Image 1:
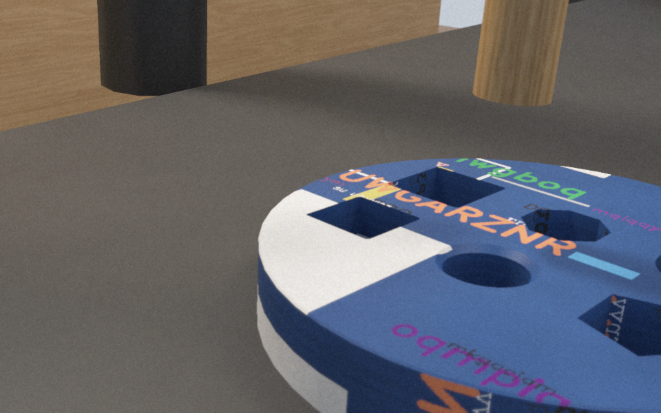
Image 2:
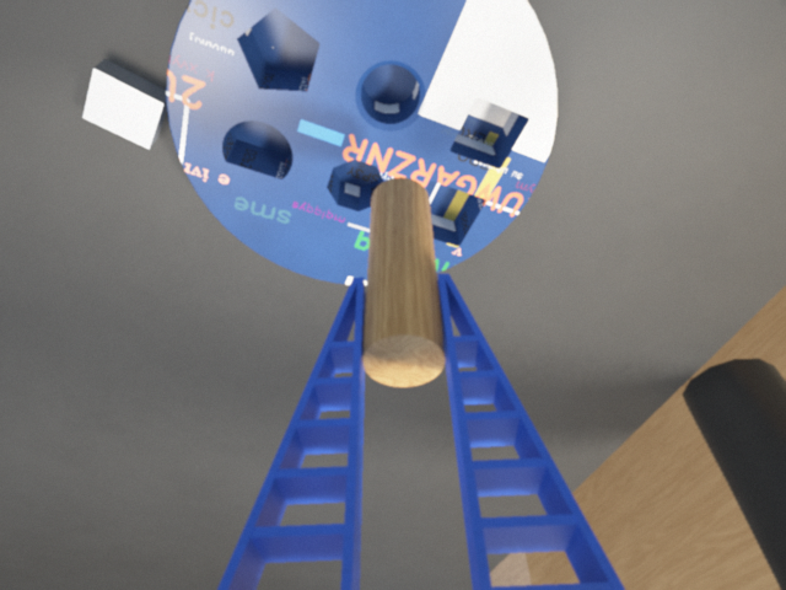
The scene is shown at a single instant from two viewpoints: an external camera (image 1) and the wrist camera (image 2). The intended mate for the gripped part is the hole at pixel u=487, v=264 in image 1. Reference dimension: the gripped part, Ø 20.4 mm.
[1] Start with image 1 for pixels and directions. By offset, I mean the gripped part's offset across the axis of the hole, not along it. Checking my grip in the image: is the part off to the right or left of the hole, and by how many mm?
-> Right, 1 mm

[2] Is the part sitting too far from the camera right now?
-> Yes

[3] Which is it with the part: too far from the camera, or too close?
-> Too far from the camera, 22 mm.

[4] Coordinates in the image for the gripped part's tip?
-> (511, 96)

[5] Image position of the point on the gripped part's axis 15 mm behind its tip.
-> (520, 39)

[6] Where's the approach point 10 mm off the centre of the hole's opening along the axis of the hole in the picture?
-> (491, 228)

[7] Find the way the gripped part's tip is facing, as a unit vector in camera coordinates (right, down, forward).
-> [-0.07, 0.93, 0.36]

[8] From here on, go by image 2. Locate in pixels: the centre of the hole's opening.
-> (390, 97)

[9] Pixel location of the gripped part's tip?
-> (400, 203)

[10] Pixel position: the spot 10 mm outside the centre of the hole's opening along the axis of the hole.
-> (391, 108)

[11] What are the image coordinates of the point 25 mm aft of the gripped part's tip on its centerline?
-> (401, 247)

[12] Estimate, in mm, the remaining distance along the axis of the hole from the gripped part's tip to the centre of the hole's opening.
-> 39 mm

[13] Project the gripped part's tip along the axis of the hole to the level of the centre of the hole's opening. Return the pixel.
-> (397, 150)

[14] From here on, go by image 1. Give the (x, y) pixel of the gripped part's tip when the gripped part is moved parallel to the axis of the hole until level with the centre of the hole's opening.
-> (494, 232)

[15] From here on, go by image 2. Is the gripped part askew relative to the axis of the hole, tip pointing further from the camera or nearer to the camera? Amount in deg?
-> 0.7° nearer

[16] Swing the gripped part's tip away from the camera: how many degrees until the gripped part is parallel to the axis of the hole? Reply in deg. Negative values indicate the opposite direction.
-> 0.7

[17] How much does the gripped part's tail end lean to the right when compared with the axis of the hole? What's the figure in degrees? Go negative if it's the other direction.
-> -1.1

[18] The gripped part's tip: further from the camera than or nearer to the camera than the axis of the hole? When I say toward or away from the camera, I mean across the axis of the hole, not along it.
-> further

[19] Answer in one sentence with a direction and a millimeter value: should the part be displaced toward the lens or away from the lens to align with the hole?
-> It should be displaced 22 mm toward the lens.
